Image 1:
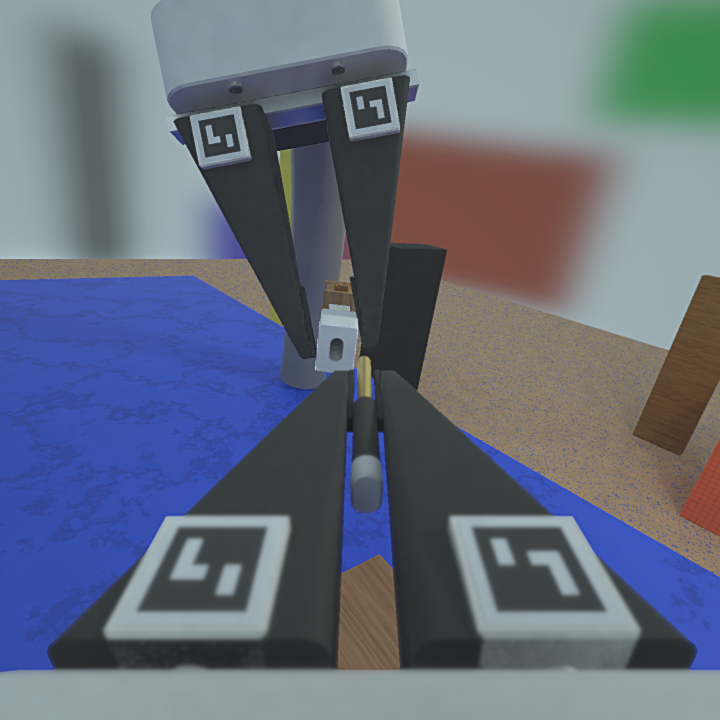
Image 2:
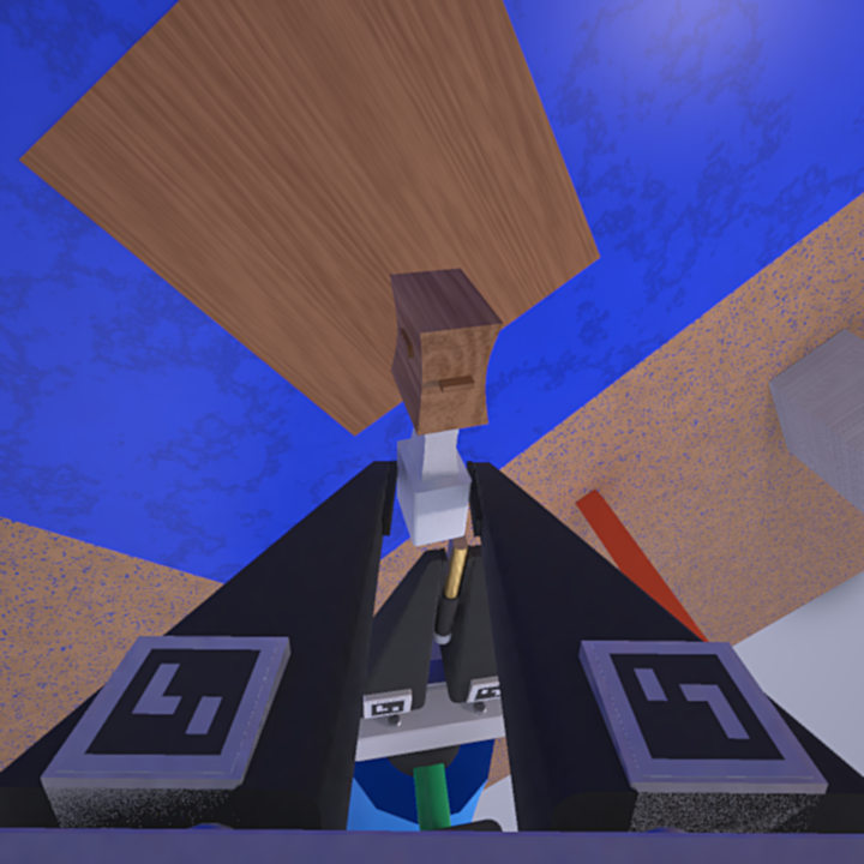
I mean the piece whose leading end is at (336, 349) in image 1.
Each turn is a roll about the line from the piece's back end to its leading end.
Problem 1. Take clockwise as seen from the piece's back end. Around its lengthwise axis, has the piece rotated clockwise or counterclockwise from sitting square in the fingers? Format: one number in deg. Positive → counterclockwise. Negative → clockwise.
16.8
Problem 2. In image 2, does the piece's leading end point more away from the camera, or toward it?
away
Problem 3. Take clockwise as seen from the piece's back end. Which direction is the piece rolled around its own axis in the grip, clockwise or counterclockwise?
counterclockwise
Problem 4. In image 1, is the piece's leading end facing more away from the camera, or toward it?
toward
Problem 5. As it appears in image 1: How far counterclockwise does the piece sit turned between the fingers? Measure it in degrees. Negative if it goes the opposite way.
-16.8
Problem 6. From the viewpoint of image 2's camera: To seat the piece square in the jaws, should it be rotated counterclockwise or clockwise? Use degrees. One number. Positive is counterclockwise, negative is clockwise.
-16.8
